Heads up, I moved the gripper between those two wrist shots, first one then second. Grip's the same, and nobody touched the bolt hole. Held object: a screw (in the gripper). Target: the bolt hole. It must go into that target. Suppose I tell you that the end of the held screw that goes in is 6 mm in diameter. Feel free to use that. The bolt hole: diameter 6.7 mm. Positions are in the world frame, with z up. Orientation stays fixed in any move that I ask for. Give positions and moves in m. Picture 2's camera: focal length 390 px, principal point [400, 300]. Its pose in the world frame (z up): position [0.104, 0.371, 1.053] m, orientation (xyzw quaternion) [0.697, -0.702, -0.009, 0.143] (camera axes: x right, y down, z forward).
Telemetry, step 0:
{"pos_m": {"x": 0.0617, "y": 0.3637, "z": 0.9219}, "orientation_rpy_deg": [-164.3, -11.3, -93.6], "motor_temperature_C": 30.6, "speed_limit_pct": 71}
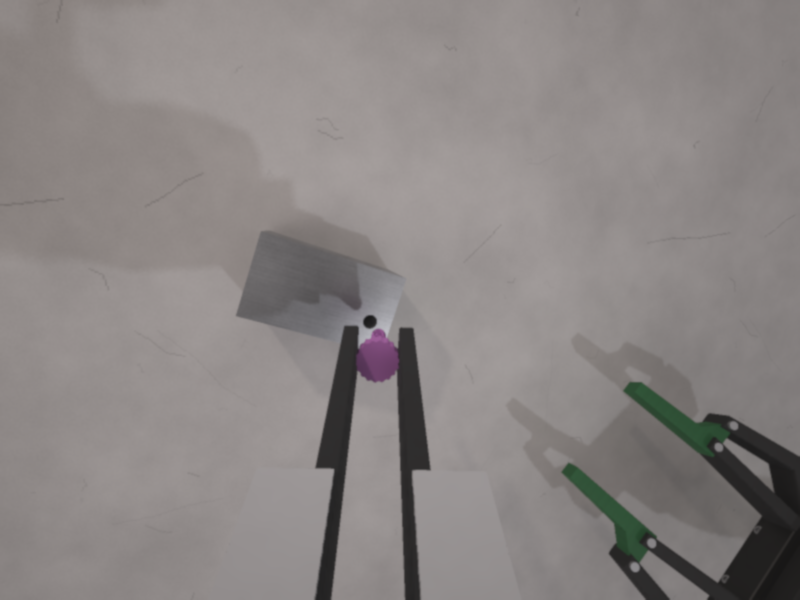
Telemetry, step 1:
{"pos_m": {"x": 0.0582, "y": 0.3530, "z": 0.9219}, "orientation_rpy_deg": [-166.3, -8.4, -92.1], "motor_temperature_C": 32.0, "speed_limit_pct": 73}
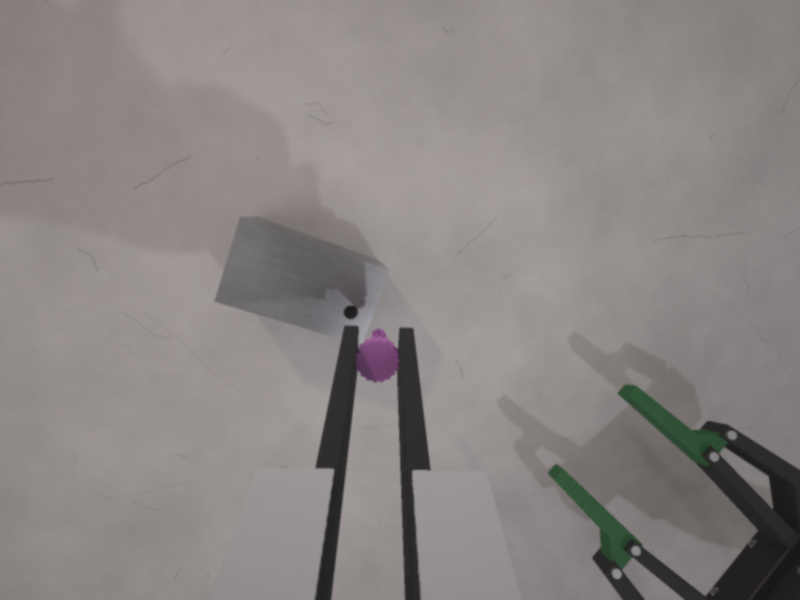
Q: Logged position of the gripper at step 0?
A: {"x": 0.0617, "y": 0.3637, "z": 0.9219}

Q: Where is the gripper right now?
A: {"x": 0.0582, "y": 0.3530, "z": 0.9219}
